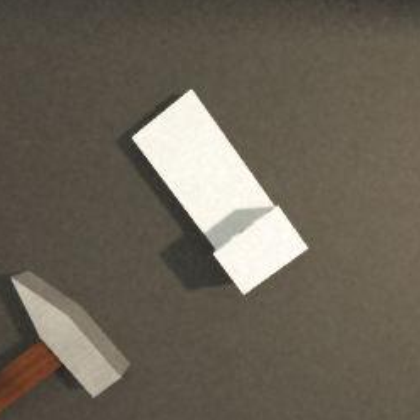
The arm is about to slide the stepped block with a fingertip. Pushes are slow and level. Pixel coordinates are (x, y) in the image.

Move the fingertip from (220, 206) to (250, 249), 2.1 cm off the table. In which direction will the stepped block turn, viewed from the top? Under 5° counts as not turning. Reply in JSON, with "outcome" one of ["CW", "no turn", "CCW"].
{"outcome": "no turn"}
